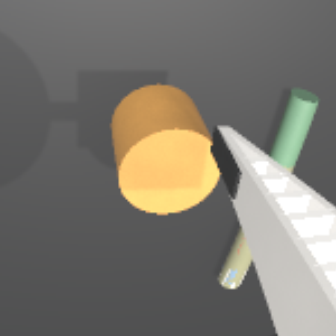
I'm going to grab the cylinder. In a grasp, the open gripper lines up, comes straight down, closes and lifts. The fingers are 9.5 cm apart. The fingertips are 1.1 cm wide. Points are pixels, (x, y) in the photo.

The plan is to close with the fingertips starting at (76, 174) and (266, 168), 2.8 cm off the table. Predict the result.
It's held firmly, and lifts cleanly.
